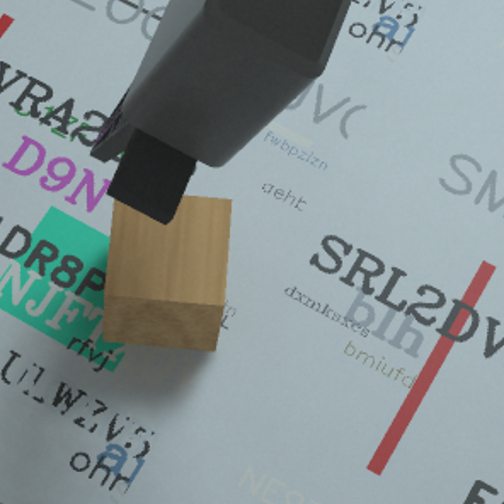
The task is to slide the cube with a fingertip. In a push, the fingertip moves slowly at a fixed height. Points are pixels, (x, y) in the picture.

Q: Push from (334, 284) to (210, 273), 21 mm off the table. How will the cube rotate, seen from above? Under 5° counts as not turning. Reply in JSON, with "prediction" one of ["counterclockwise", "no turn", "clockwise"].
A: {"prediction": "no turn"}

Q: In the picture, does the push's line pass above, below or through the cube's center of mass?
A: Through it

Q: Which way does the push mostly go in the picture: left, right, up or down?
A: left
